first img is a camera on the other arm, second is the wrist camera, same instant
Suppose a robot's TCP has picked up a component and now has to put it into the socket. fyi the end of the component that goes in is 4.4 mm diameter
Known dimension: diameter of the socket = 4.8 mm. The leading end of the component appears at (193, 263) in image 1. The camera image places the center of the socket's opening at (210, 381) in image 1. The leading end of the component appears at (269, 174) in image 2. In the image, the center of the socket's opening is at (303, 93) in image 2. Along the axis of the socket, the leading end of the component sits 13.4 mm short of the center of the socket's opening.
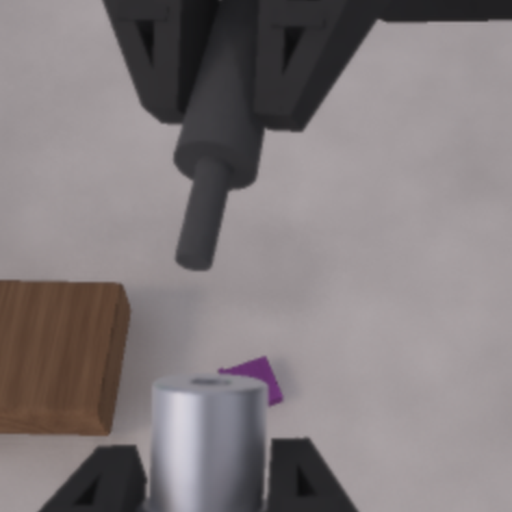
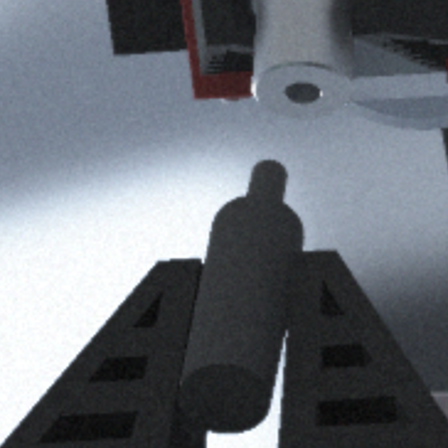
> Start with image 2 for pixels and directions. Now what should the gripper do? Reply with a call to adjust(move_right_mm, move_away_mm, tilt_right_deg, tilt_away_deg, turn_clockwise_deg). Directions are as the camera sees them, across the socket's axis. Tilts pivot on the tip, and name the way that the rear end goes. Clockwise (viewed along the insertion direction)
adjust(3.8, 1.9, 4, 30, 0)
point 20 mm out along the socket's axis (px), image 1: (216, 206)
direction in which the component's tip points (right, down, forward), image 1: [-0.13, 0.91, -0.40]
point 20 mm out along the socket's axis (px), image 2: (298, 230)
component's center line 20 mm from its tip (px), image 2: (250, 268)
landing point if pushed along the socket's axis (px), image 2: (274, 83)
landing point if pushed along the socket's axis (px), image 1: (189, 376)
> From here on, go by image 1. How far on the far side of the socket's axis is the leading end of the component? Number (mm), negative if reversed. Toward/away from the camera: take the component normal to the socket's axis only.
3
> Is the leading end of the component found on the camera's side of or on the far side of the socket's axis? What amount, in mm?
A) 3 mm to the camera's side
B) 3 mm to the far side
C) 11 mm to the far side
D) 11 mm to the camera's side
B
